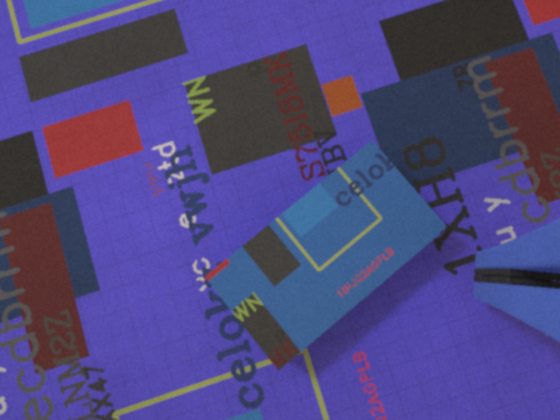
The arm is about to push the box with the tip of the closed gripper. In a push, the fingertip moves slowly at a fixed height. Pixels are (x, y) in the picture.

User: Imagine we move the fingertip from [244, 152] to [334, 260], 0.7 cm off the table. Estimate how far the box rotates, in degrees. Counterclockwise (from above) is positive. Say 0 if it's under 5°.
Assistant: 0
